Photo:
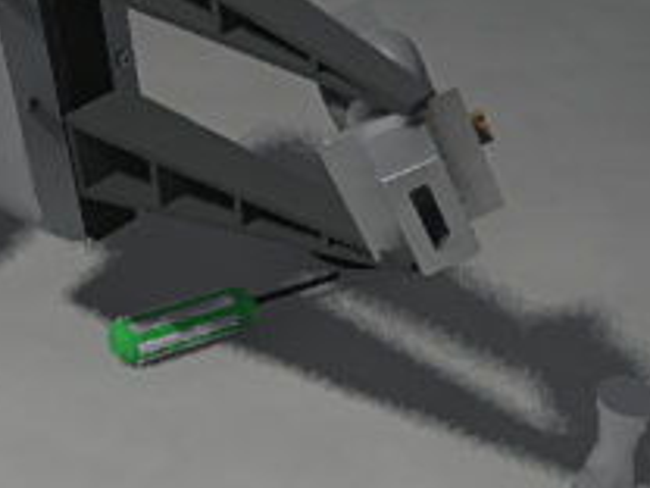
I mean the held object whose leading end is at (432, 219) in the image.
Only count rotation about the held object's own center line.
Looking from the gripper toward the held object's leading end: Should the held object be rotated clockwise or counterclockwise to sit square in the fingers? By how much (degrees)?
21 degrees counterclockwise
